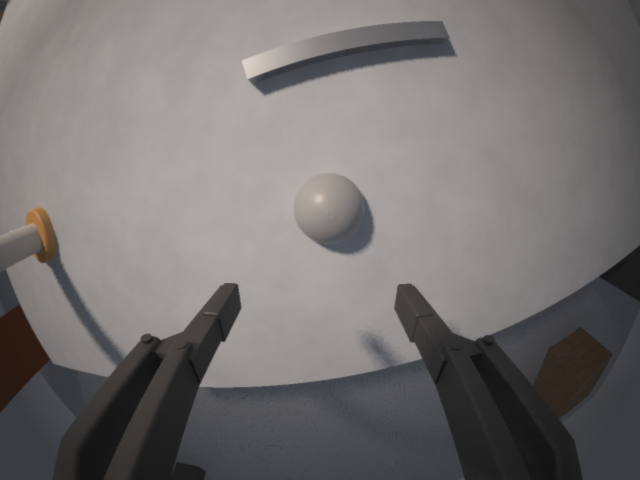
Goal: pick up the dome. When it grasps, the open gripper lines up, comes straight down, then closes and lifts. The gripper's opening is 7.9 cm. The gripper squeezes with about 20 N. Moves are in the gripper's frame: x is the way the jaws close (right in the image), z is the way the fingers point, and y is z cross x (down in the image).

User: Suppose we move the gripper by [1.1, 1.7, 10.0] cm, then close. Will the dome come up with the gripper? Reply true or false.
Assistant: false

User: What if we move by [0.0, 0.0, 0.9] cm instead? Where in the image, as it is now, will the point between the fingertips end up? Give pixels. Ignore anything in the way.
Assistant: [317, 289]

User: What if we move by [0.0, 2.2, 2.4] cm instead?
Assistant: [317, 309]
